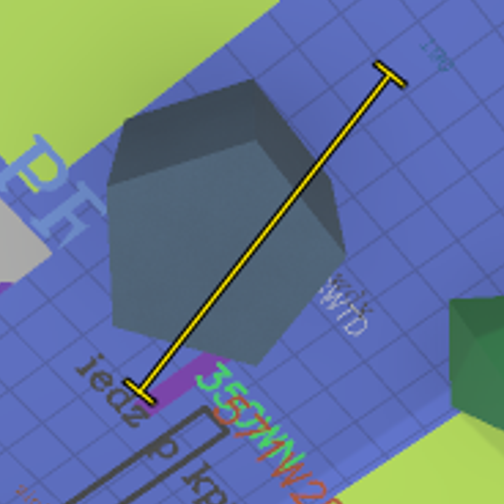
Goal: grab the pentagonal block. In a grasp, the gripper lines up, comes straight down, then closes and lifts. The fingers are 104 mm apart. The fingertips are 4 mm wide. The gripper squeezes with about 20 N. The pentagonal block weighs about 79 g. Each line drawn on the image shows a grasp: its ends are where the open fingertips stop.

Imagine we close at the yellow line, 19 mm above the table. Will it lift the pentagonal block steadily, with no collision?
Yes
